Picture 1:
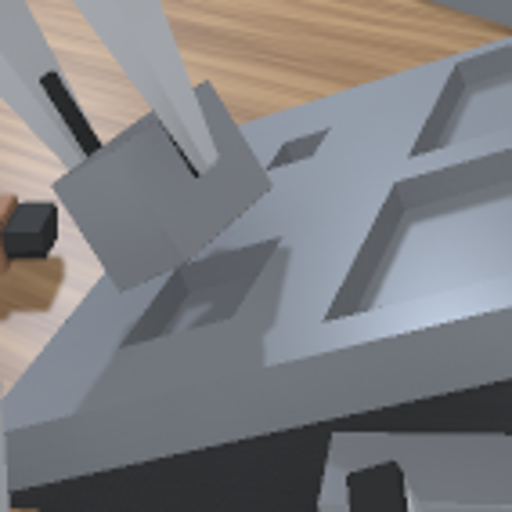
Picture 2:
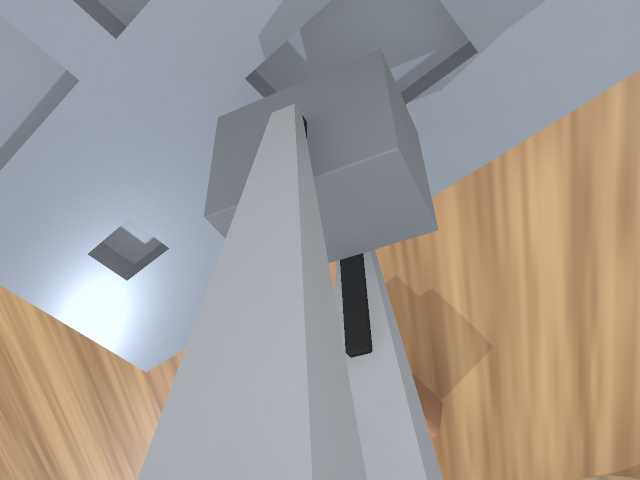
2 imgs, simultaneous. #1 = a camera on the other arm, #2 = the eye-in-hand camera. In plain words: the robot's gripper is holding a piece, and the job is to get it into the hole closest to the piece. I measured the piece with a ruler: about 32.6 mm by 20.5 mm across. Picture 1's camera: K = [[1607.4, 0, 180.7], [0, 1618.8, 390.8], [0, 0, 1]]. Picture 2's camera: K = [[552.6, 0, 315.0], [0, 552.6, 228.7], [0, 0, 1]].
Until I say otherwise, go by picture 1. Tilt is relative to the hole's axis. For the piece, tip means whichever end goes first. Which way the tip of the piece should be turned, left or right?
It should be turned to the left.

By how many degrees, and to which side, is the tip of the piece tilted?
8° to the right

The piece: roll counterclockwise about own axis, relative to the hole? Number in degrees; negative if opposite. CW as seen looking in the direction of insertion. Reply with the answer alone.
-17

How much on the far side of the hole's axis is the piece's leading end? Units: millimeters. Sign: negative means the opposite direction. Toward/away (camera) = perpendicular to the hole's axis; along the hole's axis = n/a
+10.9

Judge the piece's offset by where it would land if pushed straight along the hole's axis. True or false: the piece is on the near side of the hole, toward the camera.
False

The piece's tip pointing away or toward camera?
toward

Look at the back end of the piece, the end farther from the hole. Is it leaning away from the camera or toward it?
Away

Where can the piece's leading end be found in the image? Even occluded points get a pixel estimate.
(197, 239)

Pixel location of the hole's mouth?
(203, 290)

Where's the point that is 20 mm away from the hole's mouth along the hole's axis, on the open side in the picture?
(162, 199)

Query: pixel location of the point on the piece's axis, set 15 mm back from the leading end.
(157, 175)

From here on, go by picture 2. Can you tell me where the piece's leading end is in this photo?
(319, 124)

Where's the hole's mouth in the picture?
(357, 65)

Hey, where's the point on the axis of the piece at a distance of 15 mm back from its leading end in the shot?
(321, 179)

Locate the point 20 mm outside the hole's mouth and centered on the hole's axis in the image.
(357, 116)

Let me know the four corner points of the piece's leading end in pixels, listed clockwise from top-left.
(217, 116), (380, 47), (417, 131), (271, 184)

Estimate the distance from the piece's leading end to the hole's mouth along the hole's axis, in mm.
6.8

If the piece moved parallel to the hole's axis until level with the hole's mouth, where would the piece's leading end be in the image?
(321, 107)

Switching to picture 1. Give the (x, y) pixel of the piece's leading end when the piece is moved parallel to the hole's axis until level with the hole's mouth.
(210, 268)
